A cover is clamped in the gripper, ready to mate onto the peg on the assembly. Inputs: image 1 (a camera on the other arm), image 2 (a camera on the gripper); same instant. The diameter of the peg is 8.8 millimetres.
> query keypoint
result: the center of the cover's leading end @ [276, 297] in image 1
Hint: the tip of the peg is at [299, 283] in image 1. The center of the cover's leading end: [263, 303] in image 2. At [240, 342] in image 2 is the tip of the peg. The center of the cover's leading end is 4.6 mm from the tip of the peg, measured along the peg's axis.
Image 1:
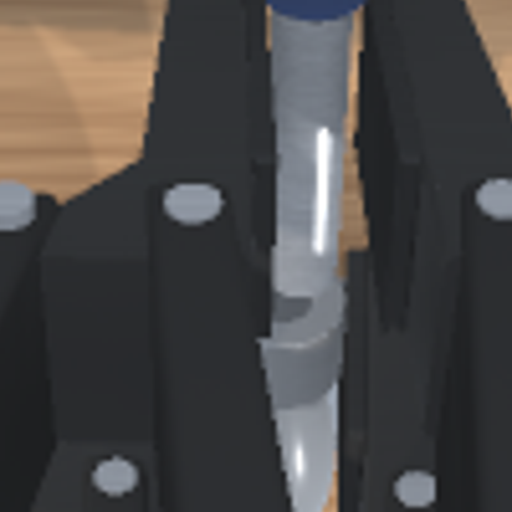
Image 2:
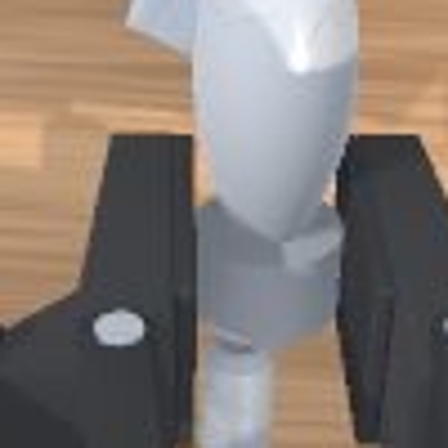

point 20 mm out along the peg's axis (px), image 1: [294, 391]
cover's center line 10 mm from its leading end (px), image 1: [274, 351]
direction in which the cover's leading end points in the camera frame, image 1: [0.00, -0.86, -0.50]
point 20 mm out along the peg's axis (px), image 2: [246, 206]
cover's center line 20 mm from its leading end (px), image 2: [271, 163]
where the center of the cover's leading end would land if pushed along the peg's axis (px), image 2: [262, 332]
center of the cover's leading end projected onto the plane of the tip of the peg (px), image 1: [277, 271]
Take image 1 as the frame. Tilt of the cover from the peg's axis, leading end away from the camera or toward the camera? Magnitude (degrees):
0 degrees
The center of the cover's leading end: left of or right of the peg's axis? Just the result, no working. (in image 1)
left
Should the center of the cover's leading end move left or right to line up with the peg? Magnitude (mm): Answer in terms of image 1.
2.8 mm right
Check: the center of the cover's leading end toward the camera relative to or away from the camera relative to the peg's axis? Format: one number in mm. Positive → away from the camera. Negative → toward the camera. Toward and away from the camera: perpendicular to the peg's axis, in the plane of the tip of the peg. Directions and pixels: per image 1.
+2.0
